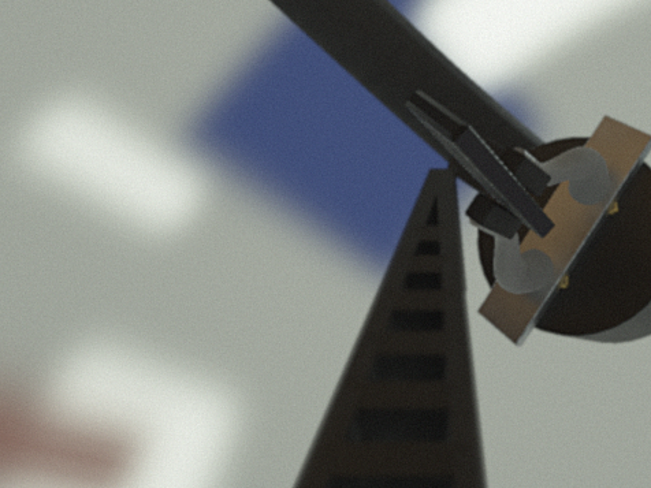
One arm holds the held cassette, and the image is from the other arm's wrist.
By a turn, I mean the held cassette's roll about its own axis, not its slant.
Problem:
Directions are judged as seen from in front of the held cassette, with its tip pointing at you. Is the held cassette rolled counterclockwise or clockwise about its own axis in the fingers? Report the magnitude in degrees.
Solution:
5° clockwise
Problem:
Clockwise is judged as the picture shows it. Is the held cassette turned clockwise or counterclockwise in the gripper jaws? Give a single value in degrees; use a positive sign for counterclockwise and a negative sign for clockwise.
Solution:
-5
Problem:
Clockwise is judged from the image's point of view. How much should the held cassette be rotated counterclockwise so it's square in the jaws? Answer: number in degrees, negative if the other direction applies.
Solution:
5
